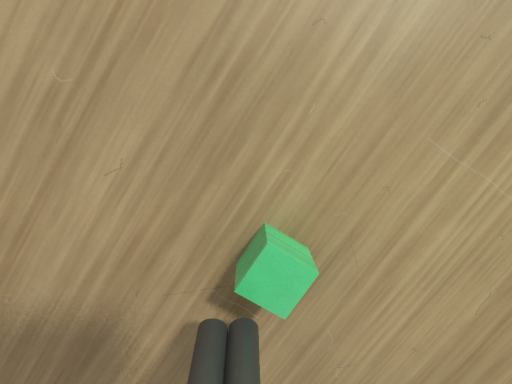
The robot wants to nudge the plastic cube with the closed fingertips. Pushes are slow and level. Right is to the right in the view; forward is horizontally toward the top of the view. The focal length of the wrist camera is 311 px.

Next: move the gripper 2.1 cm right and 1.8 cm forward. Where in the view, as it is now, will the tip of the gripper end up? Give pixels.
(279, 298)

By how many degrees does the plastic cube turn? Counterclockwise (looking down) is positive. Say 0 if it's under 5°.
33
